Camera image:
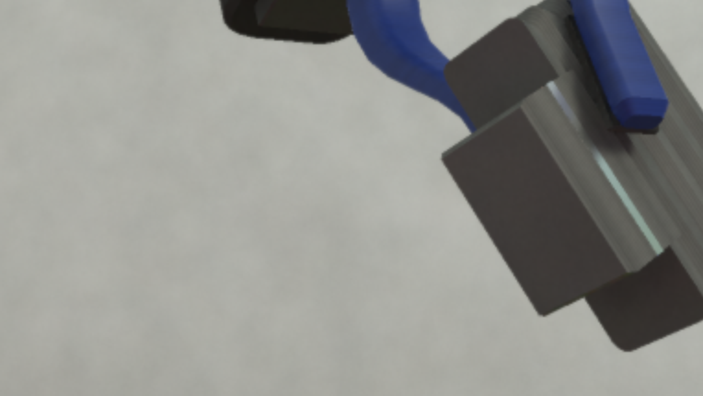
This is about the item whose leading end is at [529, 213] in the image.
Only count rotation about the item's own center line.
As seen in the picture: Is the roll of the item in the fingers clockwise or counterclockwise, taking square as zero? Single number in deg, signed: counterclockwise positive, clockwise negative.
-12
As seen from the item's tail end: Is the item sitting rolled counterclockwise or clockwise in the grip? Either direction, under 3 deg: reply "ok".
counterclockwise
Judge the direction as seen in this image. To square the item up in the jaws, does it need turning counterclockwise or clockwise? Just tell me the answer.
counterclockwise
